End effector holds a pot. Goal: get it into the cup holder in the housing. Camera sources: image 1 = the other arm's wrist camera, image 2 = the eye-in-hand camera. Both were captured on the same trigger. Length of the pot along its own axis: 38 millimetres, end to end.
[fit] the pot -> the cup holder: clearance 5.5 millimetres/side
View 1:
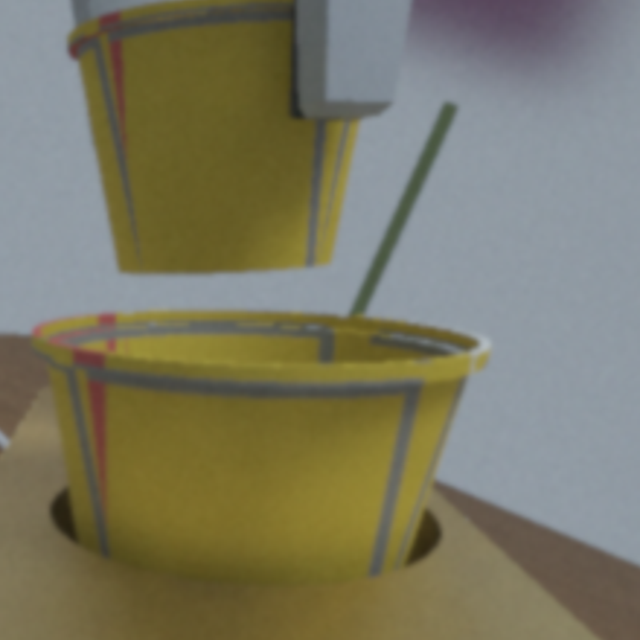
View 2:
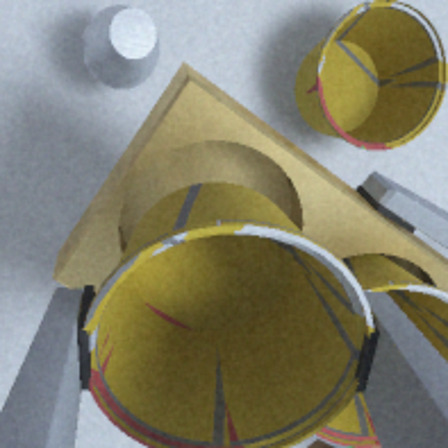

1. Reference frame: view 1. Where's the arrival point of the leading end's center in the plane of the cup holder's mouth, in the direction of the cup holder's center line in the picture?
(214, 411)
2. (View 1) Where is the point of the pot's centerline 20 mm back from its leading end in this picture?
(223, 148)
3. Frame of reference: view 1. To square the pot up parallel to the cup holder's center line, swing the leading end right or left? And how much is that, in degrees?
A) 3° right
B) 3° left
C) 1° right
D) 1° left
B
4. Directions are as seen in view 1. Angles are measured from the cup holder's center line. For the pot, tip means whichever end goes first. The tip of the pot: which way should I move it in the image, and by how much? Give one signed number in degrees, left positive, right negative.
3°
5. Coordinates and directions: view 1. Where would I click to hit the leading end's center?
(223, 266)
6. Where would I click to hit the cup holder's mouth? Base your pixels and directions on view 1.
(208, 416)
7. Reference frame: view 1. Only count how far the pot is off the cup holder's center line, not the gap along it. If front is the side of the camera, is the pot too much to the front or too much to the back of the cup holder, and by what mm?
Too much to the back, 4.7 mm.
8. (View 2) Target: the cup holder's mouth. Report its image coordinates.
(211, 233)
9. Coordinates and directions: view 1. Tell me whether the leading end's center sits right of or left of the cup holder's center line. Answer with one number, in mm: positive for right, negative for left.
+1.2
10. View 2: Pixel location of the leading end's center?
(211, 262)
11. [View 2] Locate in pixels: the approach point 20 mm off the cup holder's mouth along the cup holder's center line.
(219, 264)
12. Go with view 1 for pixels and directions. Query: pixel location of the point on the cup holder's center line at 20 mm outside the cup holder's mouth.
(214, 310)
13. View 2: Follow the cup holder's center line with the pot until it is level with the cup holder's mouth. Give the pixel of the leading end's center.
(201, 219)
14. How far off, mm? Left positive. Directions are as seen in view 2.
1.7 mm
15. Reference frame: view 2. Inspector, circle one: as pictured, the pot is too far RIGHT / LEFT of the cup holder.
Left
